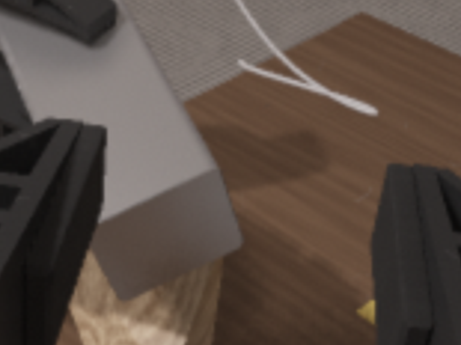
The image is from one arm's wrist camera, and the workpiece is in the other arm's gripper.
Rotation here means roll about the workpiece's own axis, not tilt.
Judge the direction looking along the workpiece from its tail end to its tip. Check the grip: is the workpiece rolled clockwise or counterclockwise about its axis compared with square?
clockwise
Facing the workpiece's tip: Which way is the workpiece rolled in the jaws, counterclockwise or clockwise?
counterclockwise
